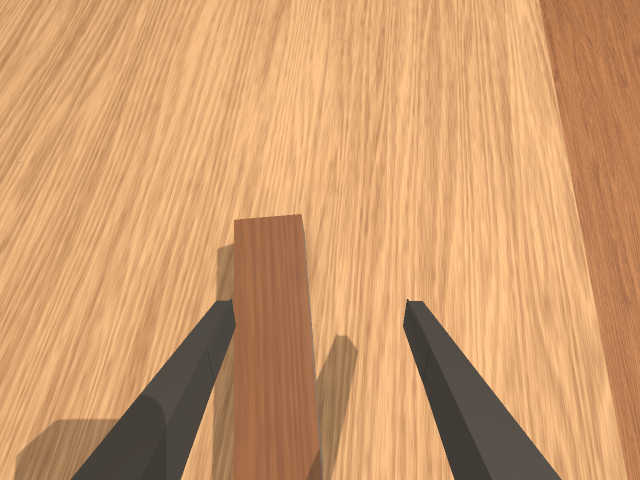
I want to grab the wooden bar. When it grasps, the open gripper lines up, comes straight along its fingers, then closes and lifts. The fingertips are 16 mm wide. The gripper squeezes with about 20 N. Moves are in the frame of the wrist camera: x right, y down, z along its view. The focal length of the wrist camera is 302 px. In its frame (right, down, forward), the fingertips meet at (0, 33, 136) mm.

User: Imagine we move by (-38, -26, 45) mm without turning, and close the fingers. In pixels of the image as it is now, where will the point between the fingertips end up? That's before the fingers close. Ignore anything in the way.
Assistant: (256, 251)

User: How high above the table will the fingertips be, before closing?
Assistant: 11 mm

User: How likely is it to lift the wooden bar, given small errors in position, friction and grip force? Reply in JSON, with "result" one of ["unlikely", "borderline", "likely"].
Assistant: {"result": "likely"}

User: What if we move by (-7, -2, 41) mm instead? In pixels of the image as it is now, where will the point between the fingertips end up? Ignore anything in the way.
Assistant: (307, 293)

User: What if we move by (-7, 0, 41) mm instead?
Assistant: (307, 295)
